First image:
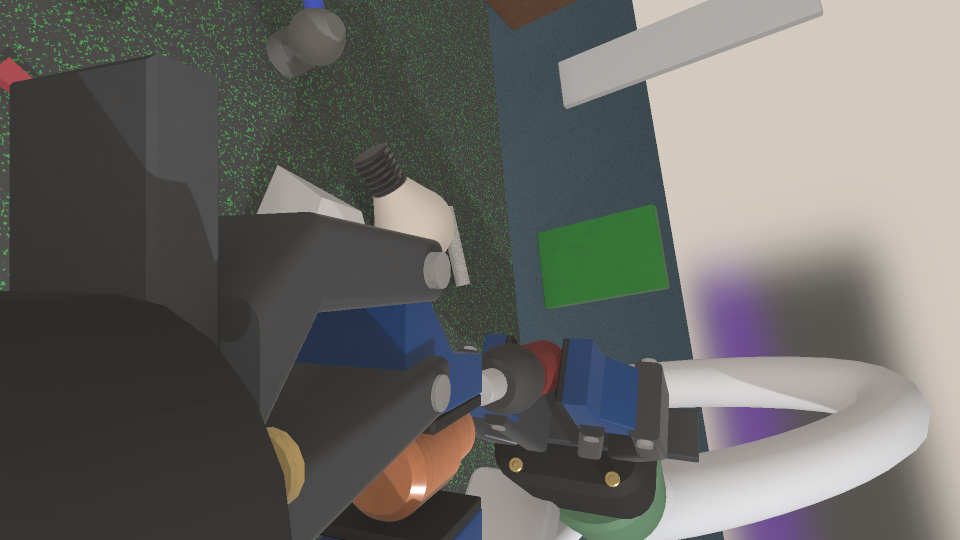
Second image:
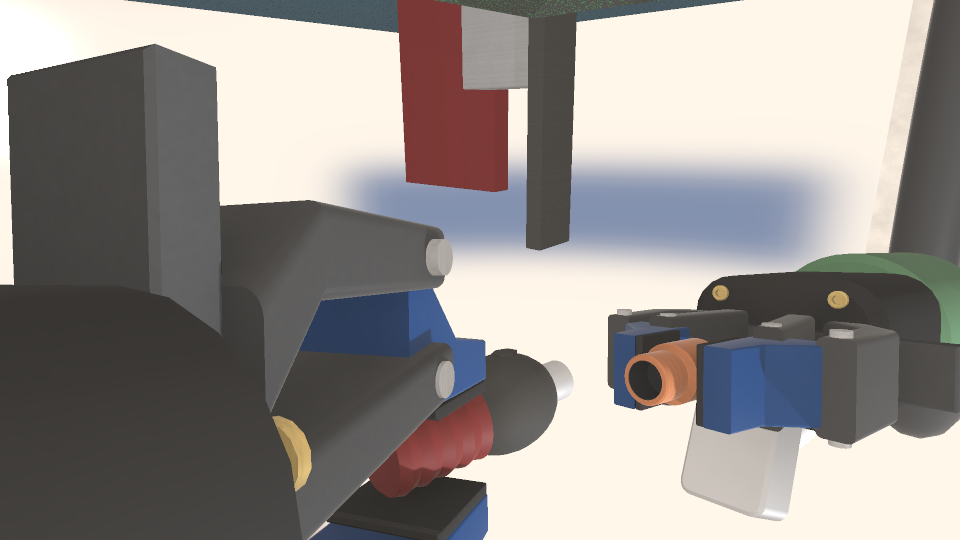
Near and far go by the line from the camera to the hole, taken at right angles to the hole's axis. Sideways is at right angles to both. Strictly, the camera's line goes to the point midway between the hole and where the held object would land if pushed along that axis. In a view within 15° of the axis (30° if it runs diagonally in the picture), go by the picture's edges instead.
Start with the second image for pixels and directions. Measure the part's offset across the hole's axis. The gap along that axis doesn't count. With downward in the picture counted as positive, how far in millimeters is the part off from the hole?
-4.3 mm
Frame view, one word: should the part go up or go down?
down
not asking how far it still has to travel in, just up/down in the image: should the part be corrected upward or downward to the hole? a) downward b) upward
a
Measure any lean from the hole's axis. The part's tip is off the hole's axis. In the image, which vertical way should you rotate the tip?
Down
